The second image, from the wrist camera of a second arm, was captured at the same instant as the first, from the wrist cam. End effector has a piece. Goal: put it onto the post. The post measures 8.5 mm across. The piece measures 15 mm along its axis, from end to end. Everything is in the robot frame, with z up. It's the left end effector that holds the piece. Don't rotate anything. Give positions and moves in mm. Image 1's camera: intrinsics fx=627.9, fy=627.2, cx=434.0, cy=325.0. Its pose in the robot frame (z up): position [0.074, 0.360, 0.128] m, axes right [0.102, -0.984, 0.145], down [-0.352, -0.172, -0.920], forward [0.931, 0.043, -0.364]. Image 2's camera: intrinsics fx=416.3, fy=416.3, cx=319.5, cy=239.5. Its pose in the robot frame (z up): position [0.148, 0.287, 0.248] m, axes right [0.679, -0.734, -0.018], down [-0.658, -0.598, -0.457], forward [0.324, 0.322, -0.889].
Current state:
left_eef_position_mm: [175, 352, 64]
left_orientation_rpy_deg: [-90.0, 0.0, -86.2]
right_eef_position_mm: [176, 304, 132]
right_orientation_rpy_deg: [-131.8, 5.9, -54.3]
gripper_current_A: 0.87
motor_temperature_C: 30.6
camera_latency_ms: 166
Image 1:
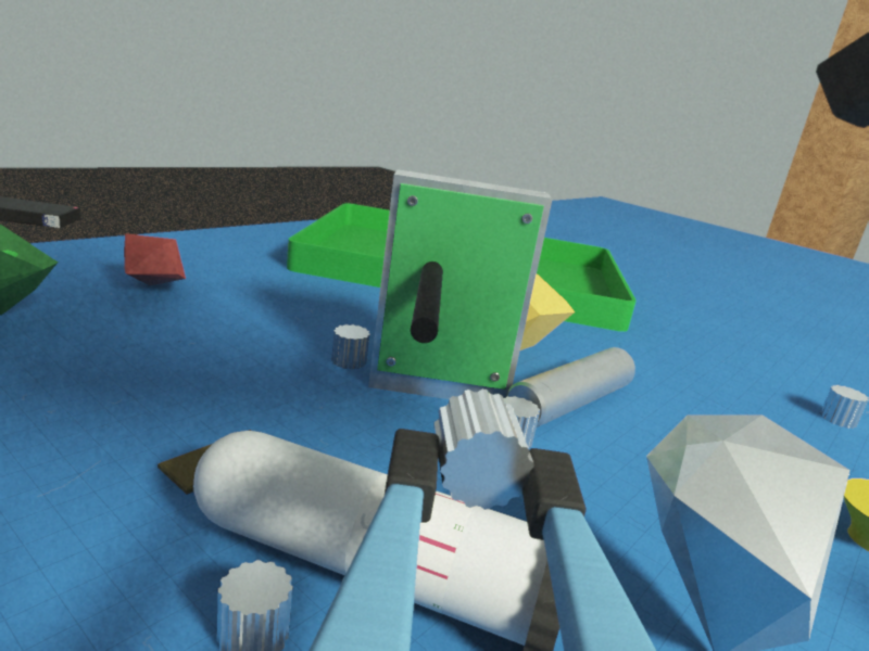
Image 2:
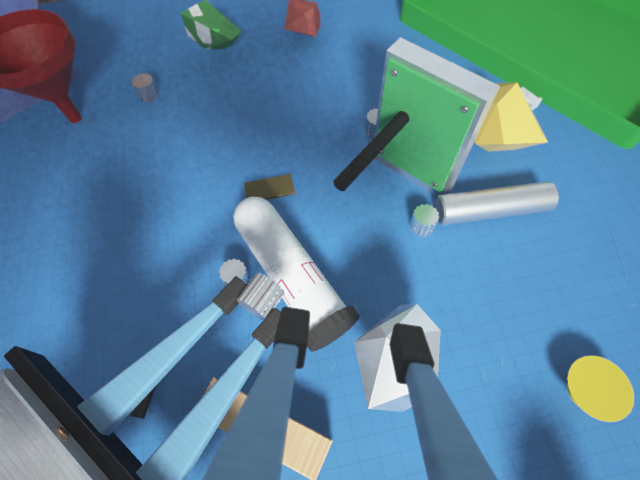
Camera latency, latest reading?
166 ms
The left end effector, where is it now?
[175, 352, 64]
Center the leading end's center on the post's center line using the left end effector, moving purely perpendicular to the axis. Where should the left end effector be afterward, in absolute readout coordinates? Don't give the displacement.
[174, 364, 55]
